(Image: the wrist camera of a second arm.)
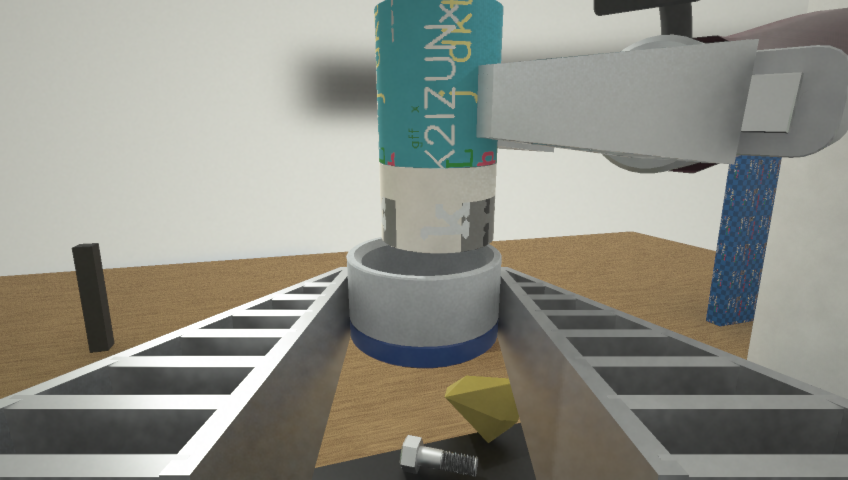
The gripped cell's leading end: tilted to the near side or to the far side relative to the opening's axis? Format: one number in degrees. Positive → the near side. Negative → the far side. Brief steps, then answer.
If it were straight, the gripped cell would be seen about 75° from end-on
It's seen about 74° from end-on
Its tail end leans 75 - 74 = 1° to the near side, so its leading end points to the far side
Final answer: -1

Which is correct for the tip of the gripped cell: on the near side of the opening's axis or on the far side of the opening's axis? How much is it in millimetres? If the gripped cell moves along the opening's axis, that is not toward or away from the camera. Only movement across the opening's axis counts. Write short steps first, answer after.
Leading end at [437, 236], opening at [424, 251]
Gap along the axis ≈ 2.9 mm
Pushed straight in, it lands at [437, 246]
Its miss has a component of 5.4 px to the far side
Scale that way ≈ 0.98 px/mm
Offset = 5.4 / 0.98 = 5.5 mm
Final answer: far side, 5.5 mm
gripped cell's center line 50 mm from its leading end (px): [438, 55]
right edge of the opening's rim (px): [486, 252]
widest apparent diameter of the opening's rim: 125 px
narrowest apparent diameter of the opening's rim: 37 px
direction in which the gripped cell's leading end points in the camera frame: [0.00, 0.96, 0.28]
